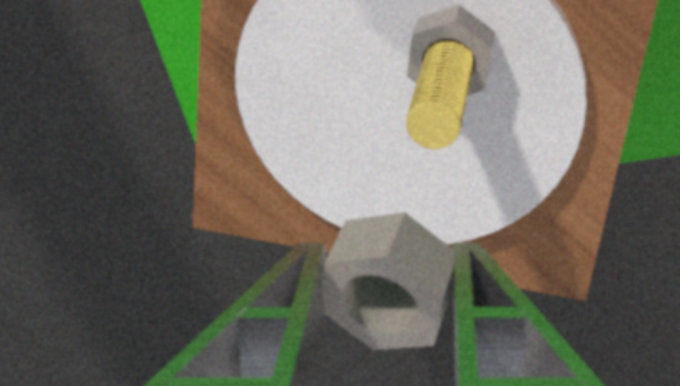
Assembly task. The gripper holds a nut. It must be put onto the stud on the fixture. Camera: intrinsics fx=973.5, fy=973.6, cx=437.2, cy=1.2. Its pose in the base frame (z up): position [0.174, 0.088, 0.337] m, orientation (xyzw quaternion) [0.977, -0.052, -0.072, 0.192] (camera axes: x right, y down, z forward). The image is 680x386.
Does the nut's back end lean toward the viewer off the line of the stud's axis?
No
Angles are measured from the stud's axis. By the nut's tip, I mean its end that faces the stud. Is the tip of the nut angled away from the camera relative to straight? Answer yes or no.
no
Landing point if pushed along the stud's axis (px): [432, 122]
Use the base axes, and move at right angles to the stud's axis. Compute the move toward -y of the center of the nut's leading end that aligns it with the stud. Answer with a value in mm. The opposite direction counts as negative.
0.9
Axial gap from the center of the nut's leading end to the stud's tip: 45.4 mm
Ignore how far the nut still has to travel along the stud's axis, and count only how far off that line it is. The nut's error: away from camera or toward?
Toward the camera.
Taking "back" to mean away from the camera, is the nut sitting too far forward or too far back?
too far forward
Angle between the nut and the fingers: 21°
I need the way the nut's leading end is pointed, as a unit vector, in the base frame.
[0.16, 0.12, -0.98]
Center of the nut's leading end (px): [398, 258]
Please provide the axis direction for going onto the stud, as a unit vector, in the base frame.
[0.00, 0.00, -1.00]
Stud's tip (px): [432, 126]
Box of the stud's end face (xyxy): [405, 102, 460, 150]
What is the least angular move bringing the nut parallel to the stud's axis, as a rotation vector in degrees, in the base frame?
[-7, 9, 0]
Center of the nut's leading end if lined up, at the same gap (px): [398, 262]
